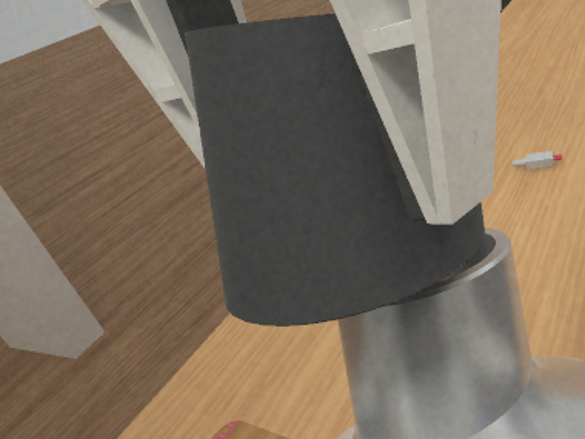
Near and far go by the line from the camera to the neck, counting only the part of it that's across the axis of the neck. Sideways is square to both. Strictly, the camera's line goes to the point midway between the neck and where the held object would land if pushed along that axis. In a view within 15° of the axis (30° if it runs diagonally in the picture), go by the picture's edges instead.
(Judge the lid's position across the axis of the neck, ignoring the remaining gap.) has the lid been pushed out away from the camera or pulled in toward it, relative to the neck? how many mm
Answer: pulled in toward the camera, 5 mm
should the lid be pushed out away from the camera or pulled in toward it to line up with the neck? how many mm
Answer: pushed out away from the camera, 5 mm
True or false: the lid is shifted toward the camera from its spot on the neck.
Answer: True
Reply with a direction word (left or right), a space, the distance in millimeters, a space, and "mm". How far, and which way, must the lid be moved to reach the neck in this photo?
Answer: right 6 mm
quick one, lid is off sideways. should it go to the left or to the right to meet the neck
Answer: to the right
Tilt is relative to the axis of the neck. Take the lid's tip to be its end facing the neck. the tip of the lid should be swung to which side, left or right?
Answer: right
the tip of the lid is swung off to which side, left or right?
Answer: left
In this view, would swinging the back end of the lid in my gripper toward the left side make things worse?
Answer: No
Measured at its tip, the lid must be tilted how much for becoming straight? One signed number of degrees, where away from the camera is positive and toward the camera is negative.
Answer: -5°
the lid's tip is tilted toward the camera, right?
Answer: no
